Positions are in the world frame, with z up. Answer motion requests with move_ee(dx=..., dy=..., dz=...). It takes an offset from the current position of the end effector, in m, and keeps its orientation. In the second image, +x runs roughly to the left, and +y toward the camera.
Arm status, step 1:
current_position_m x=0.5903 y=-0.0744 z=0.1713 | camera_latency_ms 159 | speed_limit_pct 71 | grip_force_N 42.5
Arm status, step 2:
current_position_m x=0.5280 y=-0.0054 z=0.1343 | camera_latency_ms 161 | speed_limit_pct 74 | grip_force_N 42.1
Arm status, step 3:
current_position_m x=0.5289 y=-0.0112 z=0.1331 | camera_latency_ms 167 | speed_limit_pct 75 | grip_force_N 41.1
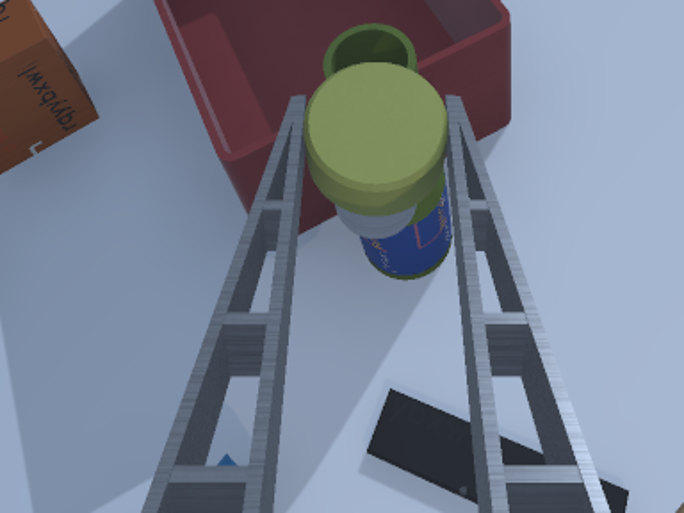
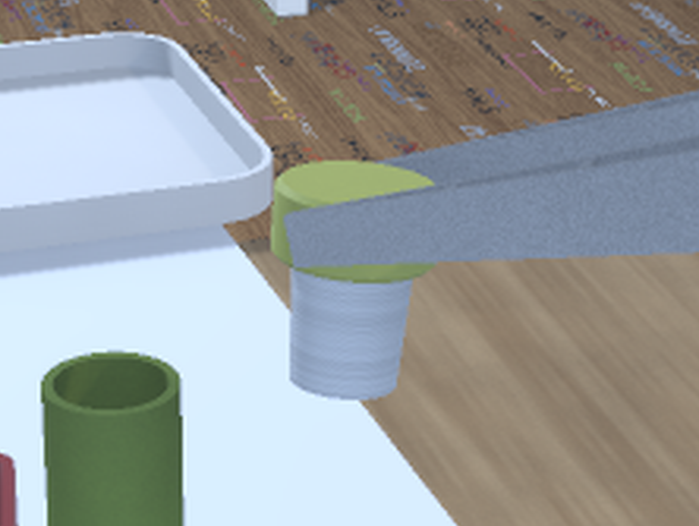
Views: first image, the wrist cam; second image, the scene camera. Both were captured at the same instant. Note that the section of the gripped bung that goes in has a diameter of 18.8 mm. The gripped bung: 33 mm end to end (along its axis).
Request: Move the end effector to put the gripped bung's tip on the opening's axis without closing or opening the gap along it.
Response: move_ee(dx=0.0353, dy=-0.0181, dz=0.0000)

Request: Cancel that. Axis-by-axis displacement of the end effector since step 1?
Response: x=-0.0614 y=0.0632 z=-0.0382

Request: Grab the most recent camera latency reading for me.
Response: 167 ms

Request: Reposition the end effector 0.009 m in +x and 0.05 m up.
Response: move_ee(dx=0.0090, dy=0.0000, dz=0.0500)
